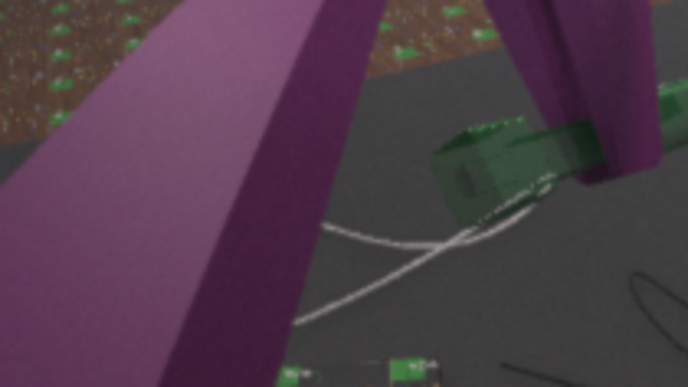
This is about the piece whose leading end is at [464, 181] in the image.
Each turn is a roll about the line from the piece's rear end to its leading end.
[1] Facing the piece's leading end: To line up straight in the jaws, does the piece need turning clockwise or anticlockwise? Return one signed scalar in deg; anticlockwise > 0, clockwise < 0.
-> -11

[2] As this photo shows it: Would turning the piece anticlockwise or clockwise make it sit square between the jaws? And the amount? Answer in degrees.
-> 11° clockwise
